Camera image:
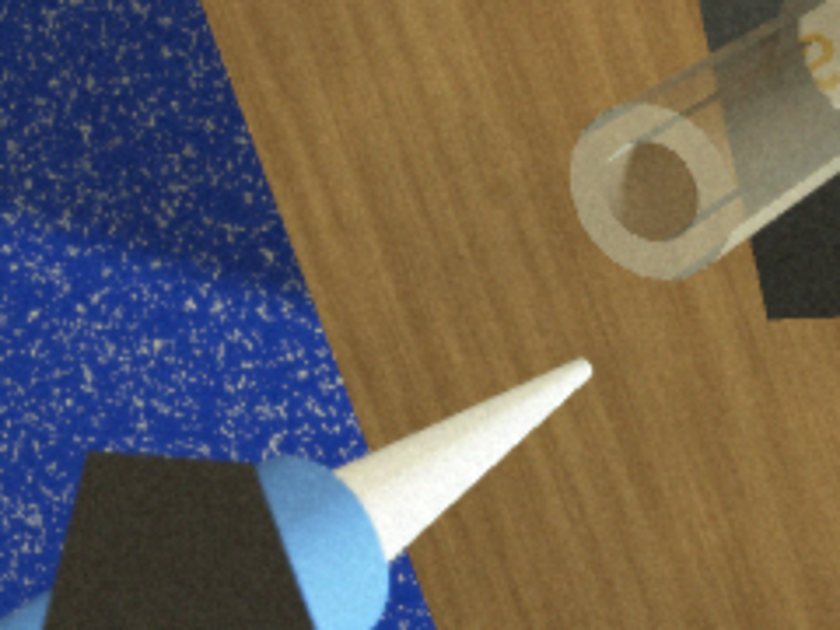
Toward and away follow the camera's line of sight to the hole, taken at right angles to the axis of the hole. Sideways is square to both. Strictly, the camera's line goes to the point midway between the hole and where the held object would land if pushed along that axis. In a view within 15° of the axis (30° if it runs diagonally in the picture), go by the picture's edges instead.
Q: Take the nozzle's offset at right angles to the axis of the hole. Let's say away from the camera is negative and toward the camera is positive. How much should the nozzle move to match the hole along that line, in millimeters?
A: +11.6 mm
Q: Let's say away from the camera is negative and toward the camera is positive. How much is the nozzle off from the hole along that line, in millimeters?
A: -11.6 mm
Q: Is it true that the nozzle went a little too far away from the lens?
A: Yes
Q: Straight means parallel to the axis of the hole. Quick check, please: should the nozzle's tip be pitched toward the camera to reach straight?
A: No
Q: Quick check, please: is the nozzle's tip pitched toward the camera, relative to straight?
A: Yes
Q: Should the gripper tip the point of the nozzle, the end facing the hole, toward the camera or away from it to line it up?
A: Away from it
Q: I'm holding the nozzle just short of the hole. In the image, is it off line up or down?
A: down
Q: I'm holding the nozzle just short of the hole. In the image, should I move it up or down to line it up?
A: up
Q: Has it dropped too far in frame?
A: Yes
